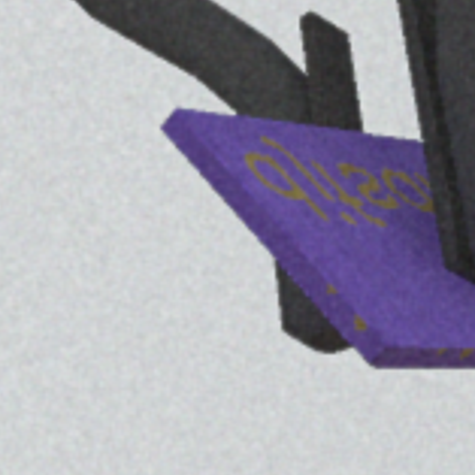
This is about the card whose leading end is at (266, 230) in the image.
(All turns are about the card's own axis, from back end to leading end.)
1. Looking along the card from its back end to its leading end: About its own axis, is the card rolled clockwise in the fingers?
yes
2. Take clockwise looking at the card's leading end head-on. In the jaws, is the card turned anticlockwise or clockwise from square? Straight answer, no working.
anticlockwise
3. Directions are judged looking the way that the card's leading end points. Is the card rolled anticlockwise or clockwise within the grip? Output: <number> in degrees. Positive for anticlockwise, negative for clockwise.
-22
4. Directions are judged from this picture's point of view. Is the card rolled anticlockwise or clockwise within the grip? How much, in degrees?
anticlockwise, 22°
